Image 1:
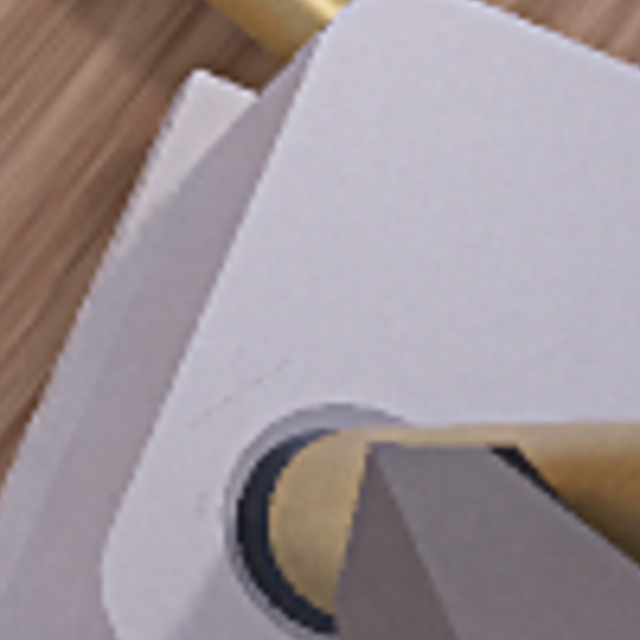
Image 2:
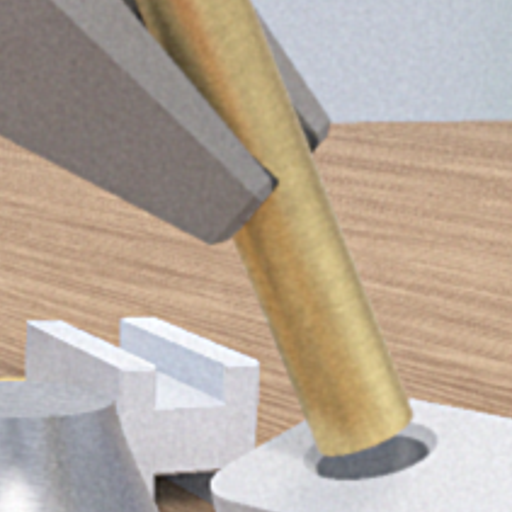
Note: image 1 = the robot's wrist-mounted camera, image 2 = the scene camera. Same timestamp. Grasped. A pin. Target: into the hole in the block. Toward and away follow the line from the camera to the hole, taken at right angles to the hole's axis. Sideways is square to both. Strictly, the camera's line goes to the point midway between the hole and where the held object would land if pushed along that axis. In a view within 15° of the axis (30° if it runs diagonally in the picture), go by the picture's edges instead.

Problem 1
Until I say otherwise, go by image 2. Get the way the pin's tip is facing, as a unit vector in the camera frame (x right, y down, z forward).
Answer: [0.36, 0.91, 0.21]

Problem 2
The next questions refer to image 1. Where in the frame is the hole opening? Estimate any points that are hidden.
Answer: (352, 529)

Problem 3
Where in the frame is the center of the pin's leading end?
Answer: (368, 524)

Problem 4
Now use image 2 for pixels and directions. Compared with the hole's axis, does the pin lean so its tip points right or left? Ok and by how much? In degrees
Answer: Right, 11°

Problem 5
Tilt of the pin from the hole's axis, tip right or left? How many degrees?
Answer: Right, 11°

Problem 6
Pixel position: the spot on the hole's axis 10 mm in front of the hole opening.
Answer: (357, 379)

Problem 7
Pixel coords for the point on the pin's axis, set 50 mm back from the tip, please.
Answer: (222, 74)

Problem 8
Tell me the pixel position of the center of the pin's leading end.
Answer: (365, 431)

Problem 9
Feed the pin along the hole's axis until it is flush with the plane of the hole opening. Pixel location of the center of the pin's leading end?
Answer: (369, 450)

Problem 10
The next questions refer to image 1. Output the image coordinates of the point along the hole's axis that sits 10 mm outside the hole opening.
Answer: (412, 502)

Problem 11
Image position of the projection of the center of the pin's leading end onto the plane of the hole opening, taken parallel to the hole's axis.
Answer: (352, 531)

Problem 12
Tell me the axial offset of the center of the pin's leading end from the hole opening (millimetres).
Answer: 2.6 mm

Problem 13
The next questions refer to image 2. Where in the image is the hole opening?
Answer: (370, 449)

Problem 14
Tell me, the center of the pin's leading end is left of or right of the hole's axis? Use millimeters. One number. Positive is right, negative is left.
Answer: -0.2

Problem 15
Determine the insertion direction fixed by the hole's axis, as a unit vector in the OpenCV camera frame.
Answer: [0.18, 0.94, 0.30]

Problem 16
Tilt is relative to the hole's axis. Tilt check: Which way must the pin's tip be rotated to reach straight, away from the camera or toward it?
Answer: The tip must be rotated 5° away from the camera.

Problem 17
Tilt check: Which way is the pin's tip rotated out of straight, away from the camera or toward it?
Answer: The tip is rotated 5° toward the camera.
